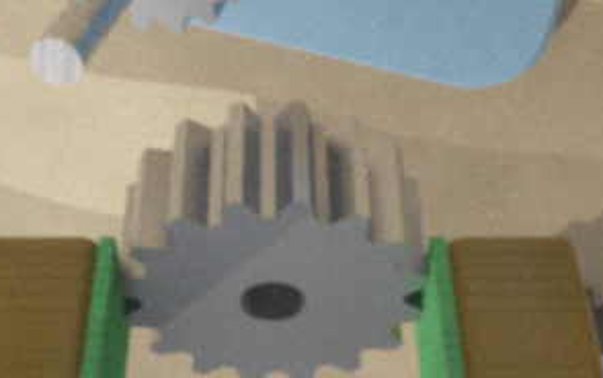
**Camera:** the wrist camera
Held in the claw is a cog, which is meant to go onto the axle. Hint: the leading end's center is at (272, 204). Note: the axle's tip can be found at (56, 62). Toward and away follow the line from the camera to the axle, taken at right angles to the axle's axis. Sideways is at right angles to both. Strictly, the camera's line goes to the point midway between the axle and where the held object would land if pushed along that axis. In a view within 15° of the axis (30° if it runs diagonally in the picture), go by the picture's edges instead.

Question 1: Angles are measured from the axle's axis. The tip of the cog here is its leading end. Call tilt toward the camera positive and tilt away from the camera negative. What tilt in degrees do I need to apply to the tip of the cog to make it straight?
-4°
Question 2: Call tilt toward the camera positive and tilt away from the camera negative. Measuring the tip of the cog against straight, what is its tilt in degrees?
+4°
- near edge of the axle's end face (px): (64, 42)
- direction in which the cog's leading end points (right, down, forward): [0.00, -0.74, 0.67]
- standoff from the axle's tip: 11.7 mm
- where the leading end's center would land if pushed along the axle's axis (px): (297, 139)
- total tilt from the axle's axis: 17°
